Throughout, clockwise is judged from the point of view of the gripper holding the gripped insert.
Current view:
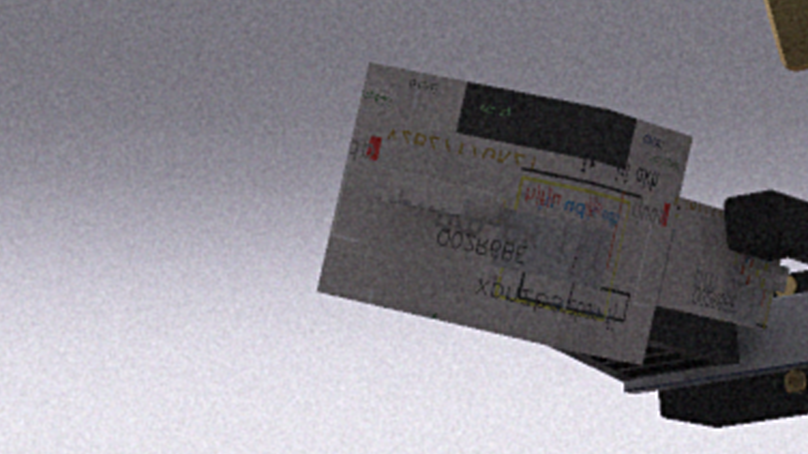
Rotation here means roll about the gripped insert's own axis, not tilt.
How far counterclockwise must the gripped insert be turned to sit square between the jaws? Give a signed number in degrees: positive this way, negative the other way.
-20
